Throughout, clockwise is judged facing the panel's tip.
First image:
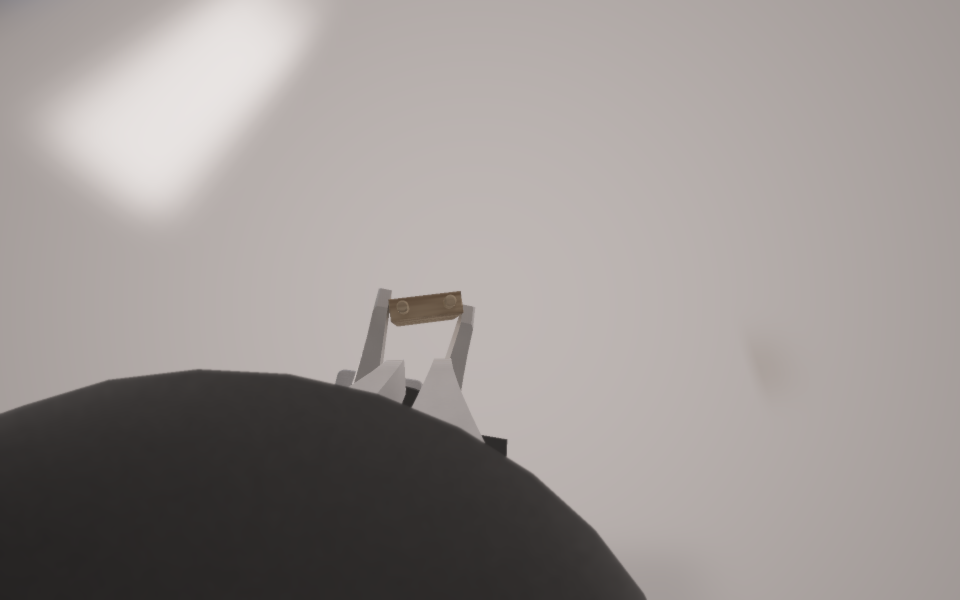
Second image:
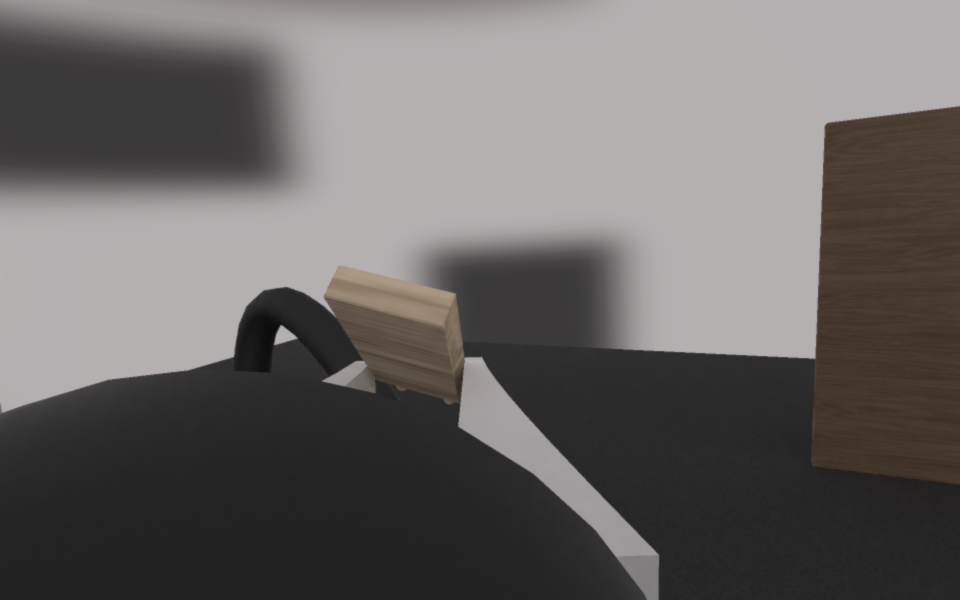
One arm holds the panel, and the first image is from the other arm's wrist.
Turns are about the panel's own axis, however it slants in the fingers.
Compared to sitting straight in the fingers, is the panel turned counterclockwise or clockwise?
Counterclockwise
